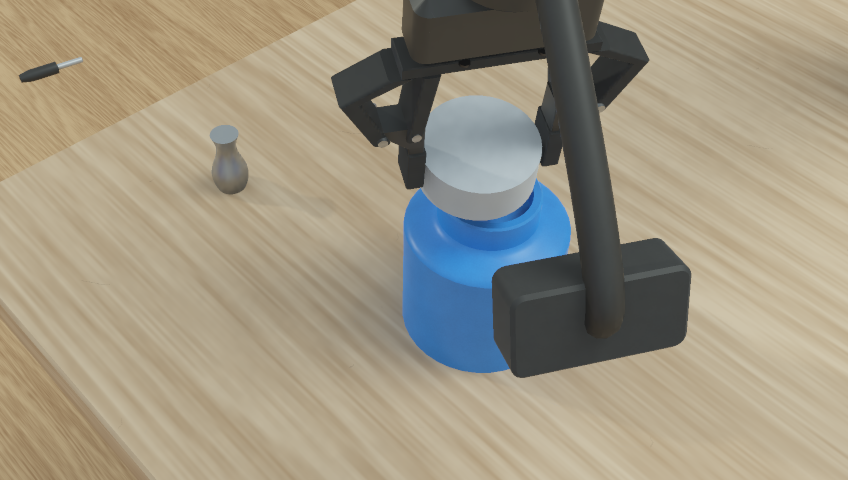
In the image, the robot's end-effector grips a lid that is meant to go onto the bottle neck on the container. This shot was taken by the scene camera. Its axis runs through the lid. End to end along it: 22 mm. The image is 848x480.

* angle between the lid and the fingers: 2°
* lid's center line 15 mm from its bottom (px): [478, 152]
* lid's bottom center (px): [475, 171]
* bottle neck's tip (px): [490, 191]

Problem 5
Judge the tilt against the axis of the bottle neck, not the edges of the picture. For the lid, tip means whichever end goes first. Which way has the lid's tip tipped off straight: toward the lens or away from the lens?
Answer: Away from the lens, by 9°.

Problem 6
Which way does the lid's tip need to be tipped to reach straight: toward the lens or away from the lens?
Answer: Toward the lens, by 9°.

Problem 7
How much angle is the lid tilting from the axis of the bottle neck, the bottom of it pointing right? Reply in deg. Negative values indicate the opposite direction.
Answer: -3

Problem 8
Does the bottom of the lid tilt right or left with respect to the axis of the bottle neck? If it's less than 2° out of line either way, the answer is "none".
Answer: left
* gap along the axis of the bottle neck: 12.9 mm
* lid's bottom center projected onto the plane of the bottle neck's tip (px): [474, 190]
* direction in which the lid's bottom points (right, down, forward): [-0.05, 0.54, 0.84]

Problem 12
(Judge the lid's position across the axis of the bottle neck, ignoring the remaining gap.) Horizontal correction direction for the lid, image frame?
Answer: right

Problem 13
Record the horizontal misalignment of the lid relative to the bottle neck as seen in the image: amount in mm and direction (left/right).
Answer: 8.1 mm left
